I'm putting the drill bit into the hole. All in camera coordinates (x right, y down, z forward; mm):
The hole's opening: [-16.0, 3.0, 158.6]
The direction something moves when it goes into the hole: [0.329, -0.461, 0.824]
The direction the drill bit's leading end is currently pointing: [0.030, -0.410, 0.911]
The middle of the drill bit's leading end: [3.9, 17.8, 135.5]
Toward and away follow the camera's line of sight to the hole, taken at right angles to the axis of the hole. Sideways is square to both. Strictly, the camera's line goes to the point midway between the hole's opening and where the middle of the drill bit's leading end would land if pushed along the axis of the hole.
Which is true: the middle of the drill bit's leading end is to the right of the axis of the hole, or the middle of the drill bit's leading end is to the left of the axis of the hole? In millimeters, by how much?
24.9 mm right
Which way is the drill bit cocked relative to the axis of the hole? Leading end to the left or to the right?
left
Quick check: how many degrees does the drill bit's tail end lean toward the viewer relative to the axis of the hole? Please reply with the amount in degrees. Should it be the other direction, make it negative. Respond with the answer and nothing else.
13.3
